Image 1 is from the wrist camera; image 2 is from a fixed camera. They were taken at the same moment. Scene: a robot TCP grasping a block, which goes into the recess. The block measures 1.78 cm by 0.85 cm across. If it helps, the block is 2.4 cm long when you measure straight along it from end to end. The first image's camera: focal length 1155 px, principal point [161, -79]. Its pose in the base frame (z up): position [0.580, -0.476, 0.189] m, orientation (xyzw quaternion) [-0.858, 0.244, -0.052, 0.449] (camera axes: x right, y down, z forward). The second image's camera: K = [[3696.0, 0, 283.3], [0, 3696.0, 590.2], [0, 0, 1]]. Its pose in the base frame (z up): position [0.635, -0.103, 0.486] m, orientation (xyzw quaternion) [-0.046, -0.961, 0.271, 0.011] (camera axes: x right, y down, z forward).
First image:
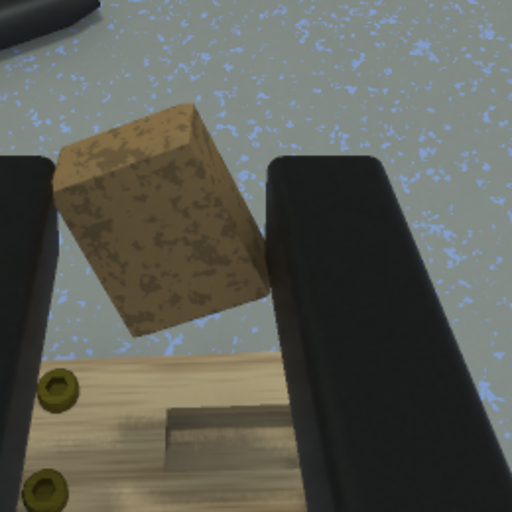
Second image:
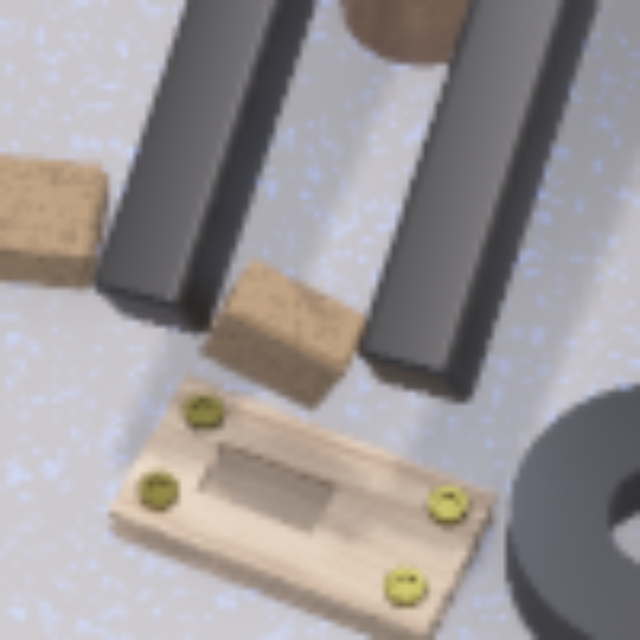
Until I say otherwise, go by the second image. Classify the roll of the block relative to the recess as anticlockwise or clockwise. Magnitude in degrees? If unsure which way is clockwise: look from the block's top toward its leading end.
anticlockwise, 2°

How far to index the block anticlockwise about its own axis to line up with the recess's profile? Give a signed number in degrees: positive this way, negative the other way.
-2

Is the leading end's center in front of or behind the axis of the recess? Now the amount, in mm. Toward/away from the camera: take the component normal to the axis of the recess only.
behind, 0.1 mm

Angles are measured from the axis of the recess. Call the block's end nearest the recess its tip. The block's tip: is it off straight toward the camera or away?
Away, by 21°.

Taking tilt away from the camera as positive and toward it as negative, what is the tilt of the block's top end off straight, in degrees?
-21°

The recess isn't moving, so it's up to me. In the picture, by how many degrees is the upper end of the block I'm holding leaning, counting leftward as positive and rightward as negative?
-11°

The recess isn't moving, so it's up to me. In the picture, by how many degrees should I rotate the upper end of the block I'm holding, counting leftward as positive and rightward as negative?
11°
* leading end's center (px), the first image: [205, 298]
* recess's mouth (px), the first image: [231, 437]
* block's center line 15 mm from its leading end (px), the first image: [152, 203]
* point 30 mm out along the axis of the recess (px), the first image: [209, 308]
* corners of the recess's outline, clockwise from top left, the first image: [166, 408], [297, 403], [301, 468], [164, 472]
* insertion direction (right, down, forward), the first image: [0.13, 0.80, 0.59]
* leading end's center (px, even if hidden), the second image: [267, 357]
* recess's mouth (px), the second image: [266, 487]
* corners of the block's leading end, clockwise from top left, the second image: [225, 311], [328, 363], [308, 404], [205, 352]
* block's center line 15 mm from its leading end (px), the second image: [287, 331]
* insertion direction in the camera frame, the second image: [0.00, 0.52, 0.85]
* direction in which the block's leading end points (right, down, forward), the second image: [-0.19, 0.18, 0.97]
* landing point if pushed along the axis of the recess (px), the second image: [268, 486]
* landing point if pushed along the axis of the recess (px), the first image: [230, 439]
